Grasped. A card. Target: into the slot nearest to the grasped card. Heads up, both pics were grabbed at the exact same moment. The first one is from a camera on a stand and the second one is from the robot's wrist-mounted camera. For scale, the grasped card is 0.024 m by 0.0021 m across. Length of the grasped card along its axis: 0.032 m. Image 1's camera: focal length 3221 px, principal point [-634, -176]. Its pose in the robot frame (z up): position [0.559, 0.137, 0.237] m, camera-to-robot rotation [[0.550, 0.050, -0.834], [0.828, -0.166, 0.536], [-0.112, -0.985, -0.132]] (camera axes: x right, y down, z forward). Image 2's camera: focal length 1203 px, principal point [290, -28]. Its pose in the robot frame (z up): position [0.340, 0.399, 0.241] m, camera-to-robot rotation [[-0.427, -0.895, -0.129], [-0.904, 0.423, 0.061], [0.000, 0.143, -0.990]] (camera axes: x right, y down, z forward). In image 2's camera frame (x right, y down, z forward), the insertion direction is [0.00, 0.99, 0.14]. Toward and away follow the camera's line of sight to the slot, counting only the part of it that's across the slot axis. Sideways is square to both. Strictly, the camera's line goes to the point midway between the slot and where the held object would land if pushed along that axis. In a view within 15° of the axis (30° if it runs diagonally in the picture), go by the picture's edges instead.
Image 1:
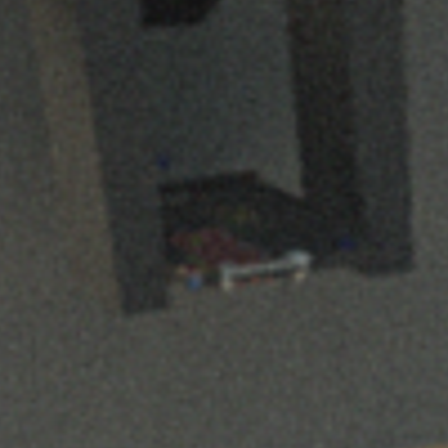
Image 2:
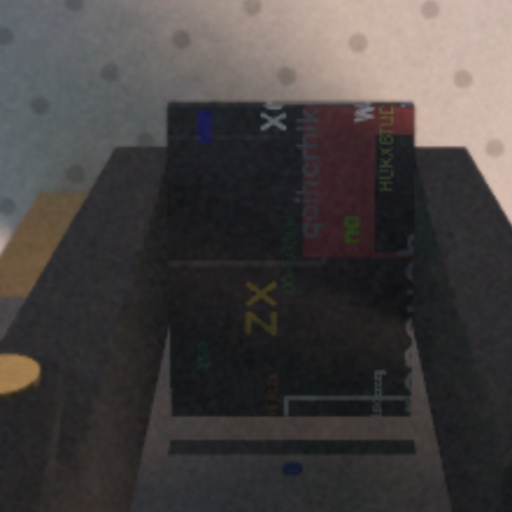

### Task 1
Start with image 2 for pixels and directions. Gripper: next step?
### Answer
It's lined up and straight, so guide it straight in.
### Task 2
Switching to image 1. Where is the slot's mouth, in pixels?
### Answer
[164, 195]
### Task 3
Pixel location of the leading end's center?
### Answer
[177, 203]
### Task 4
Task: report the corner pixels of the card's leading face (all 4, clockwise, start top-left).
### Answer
[84, 208], [269, 181], [270, 197], [85, 225]
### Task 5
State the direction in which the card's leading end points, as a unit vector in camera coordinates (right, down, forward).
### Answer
[-0.14, -0.11, 0.98]
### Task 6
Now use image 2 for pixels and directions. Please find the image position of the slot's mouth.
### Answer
[292, 447]
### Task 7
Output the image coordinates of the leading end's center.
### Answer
[290, 412]
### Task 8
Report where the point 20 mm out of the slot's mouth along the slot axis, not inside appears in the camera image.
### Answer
[292, 258]
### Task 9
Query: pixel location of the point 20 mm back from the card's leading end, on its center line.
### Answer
[290, 221]
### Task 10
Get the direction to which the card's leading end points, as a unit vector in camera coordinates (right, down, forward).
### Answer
[0.00, 0.99, 0.14]
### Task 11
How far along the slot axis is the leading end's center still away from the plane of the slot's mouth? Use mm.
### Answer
3.7 mm
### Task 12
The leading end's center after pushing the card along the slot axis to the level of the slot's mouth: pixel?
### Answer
[290, 446]
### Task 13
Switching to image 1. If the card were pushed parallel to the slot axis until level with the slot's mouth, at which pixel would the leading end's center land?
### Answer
[166, 196]
